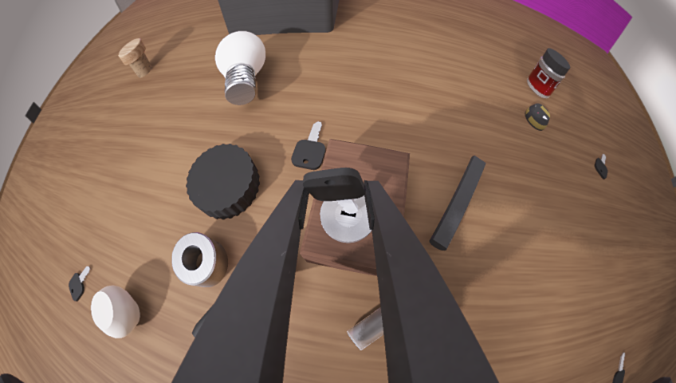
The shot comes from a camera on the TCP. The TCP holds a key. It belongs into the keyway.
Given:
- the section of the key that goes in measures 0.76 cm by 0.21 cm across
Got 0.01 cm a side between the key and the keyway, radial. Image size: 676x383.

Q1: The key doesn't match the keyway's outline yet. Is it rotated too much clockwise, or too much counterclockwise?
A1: It's rotated too much counterclockwise.

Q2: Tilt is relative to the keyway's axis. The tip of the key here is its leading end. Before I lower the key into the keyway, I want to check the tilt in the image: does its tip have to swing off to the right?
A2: No

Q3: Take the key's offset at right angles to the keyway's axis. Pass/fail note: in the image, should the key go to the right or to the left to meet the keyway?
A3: To the left

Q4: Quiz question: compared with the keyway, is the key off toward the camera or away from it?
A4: Away from it
